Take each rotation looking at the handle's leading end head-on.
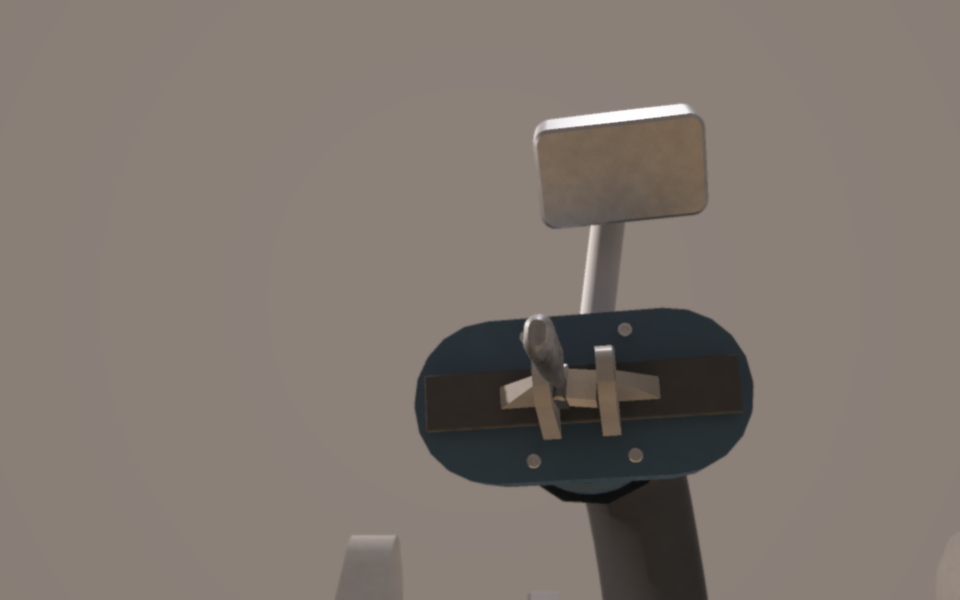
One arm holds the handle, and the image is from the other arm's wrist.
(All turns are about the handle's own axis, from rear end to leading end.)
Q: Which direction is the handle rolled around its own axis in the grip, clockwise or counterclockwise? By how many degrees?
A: clockwise, 7°
